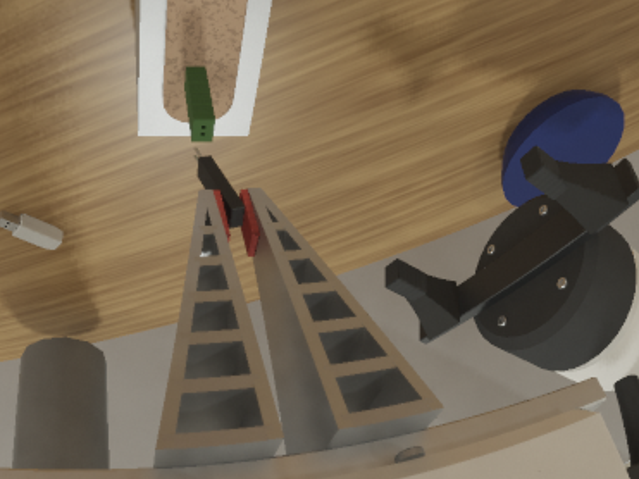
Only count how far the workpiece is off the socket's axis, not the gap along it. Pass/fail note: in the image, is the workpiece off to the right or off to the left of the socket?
Off to the left
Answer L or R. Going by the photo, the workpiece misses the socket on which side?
L
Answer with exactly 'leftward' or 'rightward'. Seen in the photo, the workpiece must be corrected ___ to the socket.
rightward
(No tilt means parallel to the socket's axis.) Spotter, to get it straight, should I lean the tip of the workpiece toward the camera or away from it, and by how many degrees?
Toward the camera, 9°
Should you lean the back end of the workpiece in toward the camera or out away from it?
away
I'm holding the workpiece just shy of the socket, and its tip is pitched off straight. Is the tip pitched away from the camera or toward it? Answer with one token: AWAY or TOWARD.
AWAY
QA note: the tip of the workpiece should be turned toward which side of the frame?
Right
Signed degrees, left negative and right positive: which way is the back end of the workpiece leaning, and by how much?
+16°
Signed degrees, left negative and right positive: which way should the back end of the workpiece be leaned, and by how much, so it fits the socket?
-16°
